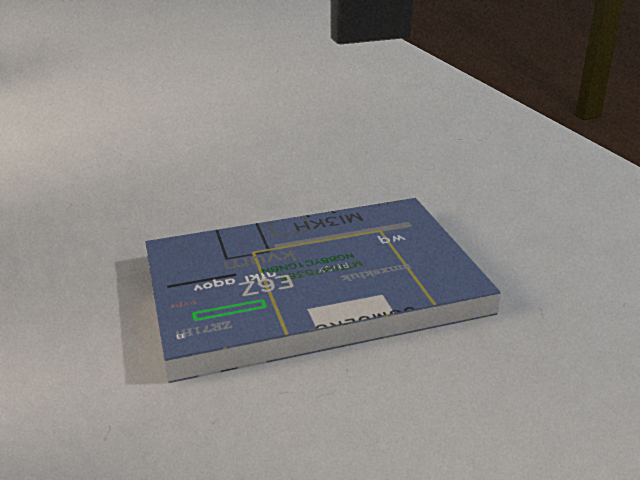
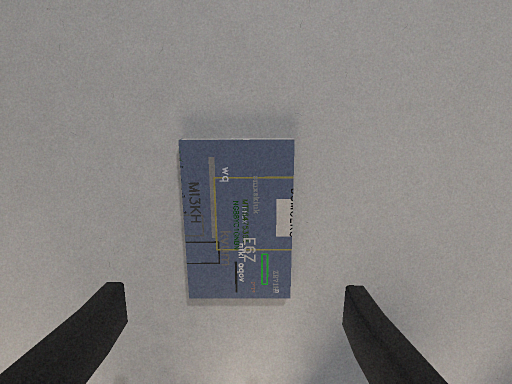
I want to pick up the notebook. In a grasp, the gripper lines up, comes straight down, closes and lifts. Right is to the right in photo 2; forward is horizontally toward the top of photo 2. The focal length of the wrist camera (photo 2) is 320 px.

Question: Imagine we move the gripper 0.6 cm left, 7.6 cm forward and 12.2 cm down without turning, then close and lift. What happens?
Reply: It slips out as the fingers close.

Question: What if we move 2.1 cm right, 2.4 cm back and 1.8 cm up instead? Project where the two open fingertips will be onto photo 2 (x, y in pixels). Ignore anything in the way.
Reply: (162, 375) and (398, 378)

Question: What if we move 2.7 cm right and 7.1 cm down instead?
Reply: (204, 242) and (355, 243)
